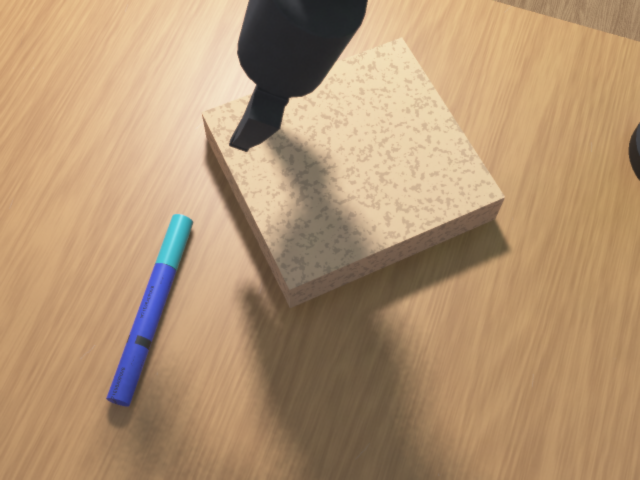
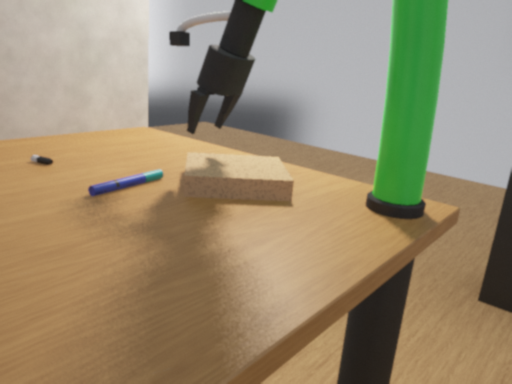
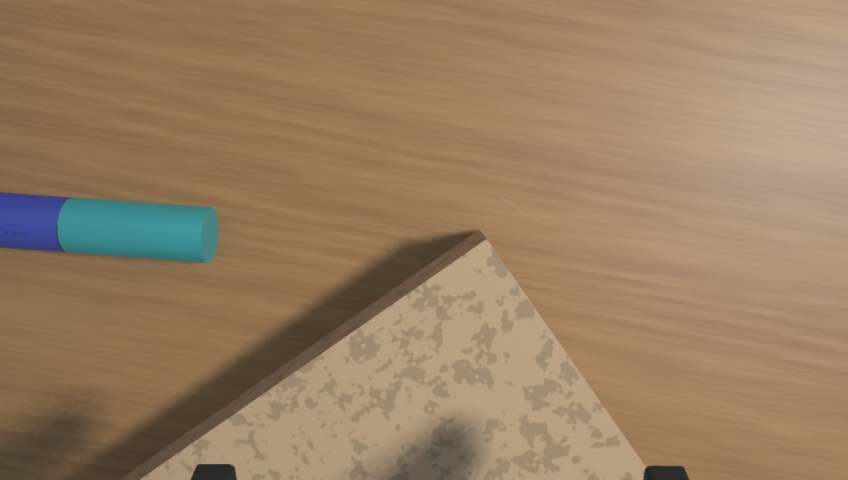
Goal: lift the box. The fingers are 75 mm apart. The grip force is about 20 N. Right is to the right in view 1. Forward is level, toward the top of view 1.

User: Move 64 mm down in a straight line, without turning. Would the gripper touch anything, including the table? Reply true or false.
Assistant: true
